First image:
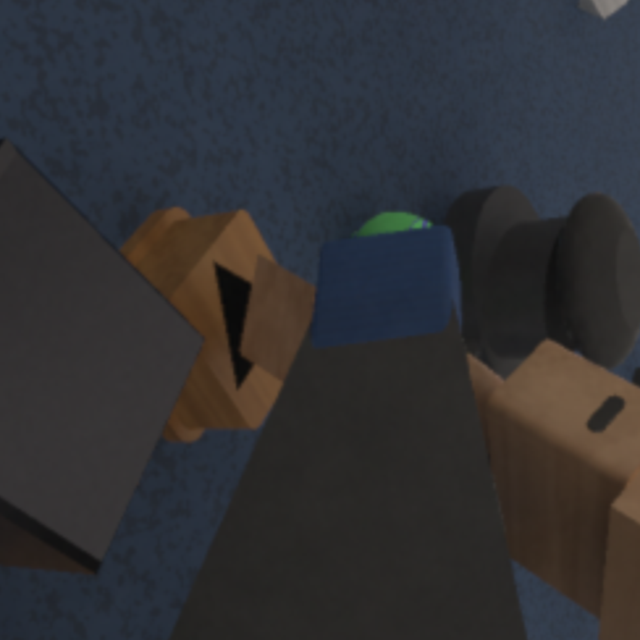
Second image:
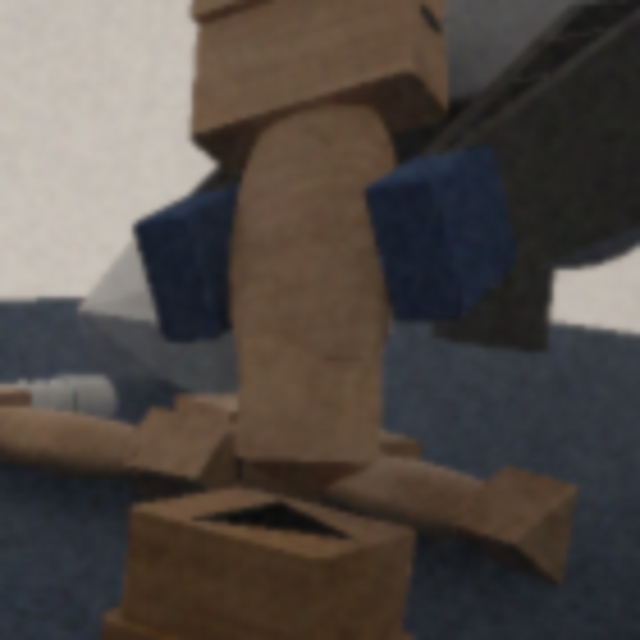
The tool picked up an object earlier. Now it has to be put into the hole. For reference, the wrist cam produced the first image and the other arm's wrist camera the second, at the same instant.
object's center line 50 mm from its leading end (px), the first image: (542, 466)
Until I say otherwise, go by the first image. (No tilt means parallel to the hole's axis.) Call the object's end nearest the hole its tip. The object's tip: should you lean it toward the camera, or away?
toward
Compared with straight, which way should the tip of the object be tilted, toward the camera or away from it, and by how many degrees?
Toward the camera, 7°
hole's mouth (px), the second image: (276, 519)
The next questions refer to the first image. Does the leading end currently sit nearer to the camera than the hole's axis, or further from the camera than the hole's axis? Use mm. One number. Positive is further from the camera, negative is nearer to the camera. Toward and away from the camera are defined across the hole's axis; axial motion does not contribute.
-2
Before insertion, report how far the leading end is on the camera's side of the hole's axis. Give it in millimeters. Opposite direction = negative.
2
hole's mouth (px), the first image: (249, 319)
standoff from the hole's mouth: 6 mm
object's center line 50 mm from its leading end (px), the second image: (317, 106)
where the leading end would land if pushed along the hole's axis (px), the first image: (239, 302)
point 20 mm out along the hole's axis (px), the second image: (295, 349)
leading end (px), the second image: (306, 473)
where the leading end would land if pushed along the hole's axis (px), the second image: (300, 525)
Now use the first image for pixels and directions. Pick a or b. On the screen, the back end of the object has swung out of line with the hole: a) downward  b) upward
a
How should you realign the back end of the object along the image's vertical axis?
Tilt it up
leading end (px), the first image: (271, 299)
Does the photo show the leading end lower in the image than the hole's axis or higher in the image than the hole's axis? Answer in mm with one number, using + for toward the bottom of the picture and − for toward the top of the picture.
-3
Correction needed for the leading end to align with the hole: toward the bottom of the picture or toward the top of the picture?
down
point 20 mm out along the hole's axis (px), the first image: (357, 311)
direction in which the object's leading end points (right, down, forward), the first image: [-0.75, -0.44, 0.49]
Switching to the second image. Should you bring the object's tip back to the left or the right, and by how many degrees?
The left, 4°
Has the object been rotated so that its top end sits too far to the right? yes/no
no
